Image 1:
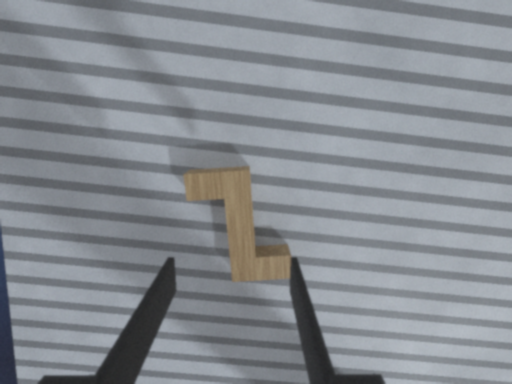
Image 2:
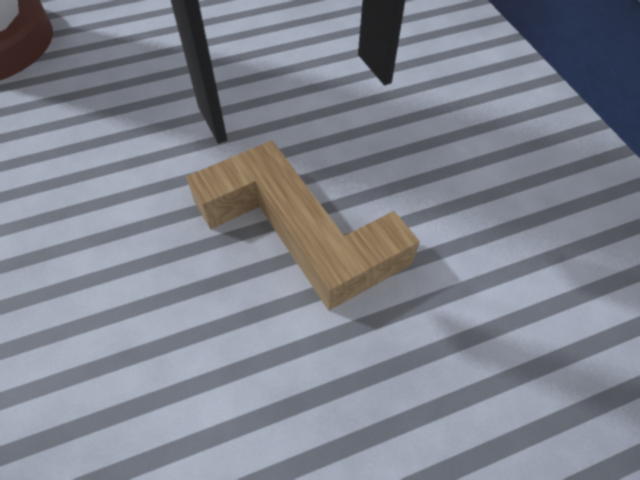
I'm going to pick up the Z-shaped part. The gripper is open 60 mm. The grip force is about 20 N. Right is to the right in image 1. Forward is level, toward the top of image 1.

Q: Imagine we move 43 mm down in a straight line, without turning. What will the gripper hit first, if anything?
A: Nothing
